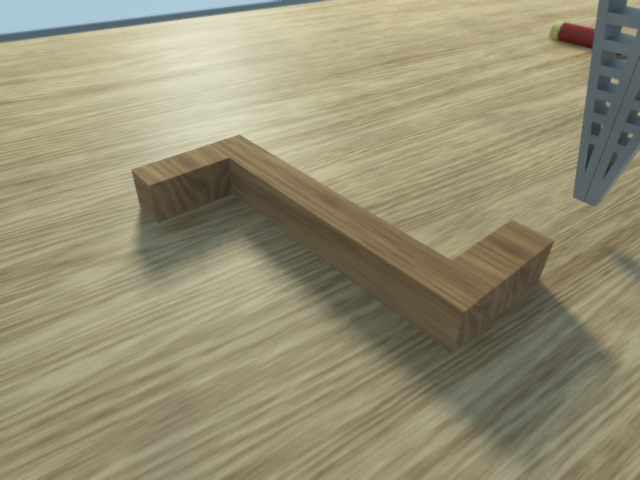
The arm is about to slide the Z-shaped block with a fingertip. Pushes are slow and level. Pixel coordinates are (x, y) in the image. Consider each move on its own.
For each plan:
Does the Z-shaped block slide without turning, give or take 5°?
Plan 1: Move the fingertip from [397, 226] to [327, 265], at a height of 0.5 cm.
No
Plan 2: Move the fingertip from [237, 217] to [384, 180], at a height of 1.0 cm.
No
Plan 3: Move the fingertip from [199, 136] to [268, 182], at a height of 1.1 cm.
Yes
